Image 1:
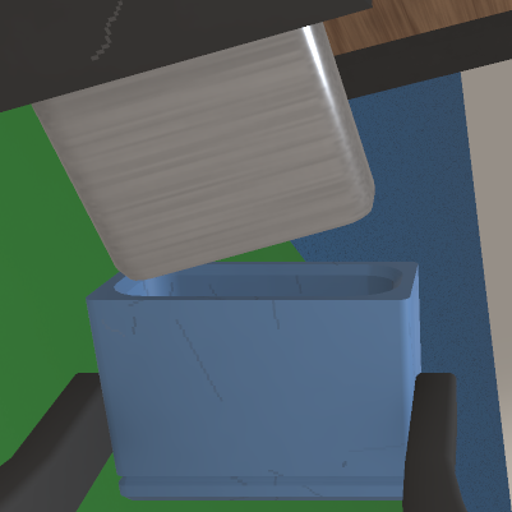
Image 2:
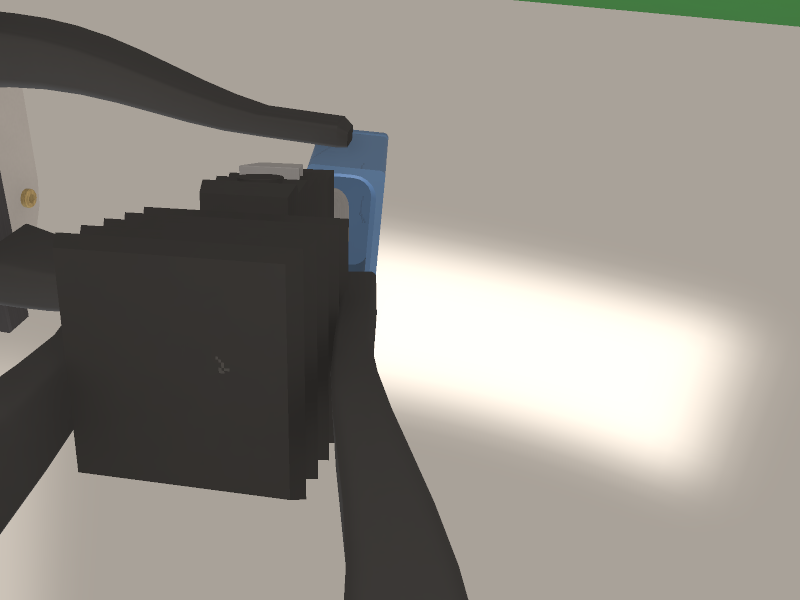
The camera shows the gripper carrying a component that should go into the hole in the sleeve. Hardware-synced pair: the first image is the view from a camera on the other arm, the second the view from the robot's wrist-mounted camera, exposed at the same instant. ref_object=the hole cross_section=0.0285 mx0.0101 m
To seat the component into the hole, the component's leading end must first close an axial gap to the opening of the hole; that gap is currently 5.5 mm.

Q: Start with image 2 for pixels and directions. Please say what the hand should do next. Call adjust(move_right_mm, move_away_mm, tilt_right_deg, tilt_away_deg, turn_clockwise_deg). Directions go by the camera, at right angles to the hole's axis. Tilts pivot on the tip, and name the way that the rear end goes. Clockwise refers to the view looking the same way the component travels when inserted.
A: adjust(2.3, -0.2, 13, 12, 6)

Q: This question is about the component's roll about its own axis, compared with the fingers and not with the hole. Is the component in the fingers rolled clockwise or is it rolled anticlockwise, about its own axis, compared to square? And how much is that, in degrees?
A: Clockwise, 1°
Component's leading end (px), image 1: [251, 234]
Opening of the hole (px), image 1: [261, 279]
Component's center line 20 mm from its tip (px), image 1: [170, 40]
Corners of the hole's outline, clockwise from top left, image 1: [113, 293], [146, 266], [396, 266], [388, 293]
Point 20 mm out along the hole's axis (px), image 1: [242, 86]
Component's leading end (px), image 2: [326, 257]
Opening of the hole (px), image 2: [341, 246]
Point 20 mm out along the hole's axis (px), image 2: [332, 297]
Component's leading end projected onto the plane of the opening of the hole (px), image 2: [329, 245]
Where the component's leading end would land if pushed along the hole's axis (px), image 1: [256, 285]
